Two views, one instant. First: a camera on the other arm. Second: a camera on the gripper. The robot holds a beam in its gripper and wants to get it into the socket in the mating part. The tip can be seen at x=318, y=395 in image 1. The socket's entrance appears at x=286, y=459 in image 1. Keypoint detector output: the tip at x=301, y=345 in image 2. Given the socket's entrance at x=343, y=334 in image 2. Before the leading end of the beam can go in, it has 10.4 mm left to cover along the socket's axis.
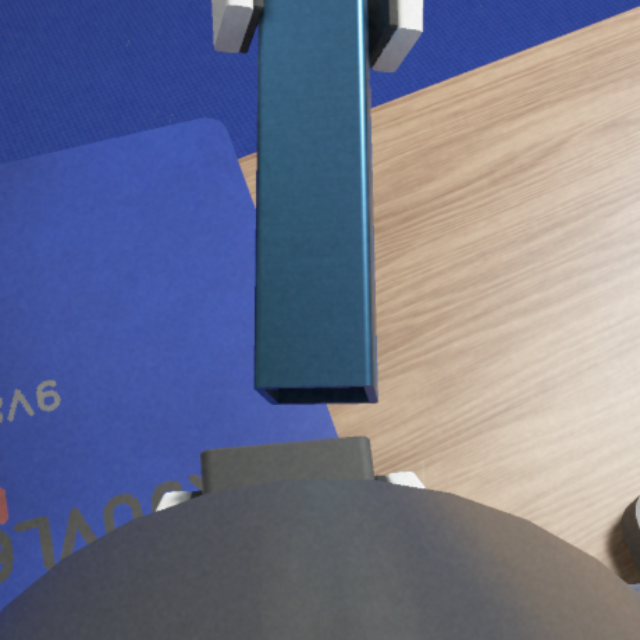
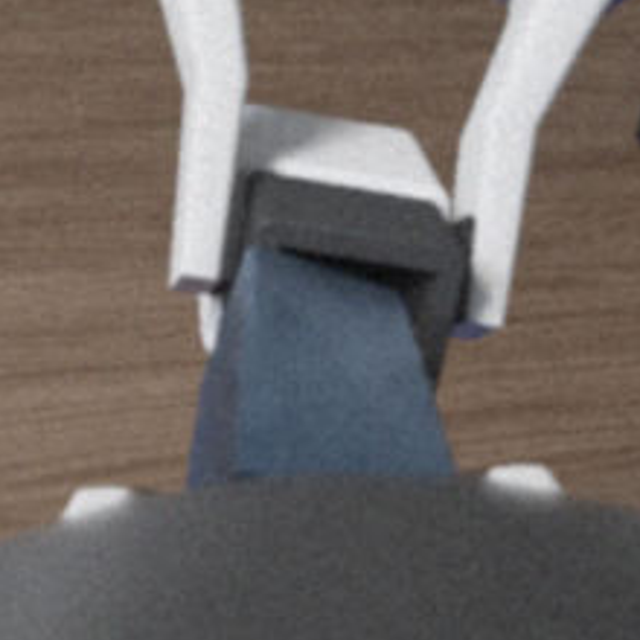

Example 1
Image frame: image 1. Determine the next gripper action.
Tilt the beam's rear end 6 deg left and 7 deg farther from the camera, pivoting on its tip. Roll it 8 deg counterclockwise, as seen from its rear end. Move the beam 7 mm left and 1 mm farther from the camera. Then slide it straight in.

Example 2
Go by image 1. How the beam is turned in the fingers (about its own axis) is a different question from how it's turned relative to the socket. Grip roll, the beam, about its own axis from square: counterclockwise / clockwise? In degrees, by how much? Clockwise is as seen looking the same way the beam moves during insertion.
22 deg clockwise
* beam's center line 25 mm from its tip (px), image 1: x=317, y=260
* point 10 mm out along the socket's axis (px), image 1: x=280, y=403
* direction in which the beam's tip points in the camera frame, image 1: [-0.01, 0.97, -0.25]
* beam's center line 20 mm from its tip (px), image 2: x=304, y=393
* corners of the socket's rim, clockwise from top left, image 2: x=279, y=244, x=440, y=272, x=405, y=421, x=247, y=395
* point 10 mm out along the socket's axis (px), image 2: x=352, y=365
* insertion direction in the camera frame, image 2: [-0.03, -0.26, 0.97]
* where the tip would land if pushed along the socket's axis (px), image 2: x=293, y=314
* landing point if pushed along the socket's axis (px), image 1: x=325, y=454
